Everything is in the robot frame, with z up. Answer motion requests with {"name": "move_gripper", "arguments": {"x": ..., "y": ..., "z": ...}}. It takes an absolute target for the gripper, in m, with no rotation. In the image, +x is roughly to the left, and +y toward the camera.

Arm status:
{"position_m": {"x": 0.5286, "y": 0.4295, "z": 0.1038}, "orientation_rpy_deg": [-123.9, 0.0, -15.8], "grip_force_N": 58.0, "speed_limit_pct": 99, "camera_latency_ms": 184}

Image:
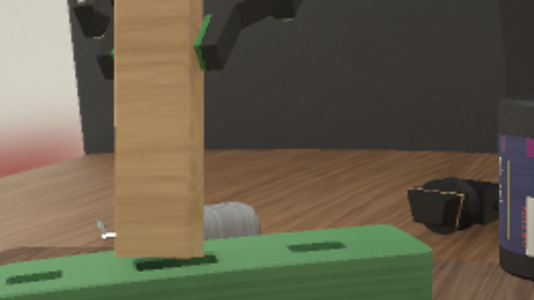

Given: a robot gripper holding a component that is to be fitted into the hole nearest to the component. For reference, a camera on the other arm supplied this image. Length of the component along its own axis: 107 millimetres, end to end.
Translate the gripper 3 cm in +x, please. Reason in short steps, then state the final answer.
Now at {"x": 0.5286, "y": 0.4295, "z": 0.1038}
Move by {"x": 0.0300, "y": 0.0000, "z": 0.0000}
x: 0.5286 + 0.0300 = 0.5586
y: 0.4295 + 0.0000 = 0.4295
z: 0.1038 + 0.0000 = 0.1038
Answer: {"name": "move_gripper", "arguments": {"x": 0.5586, "y": 0.4295, "z": 0.1038}}
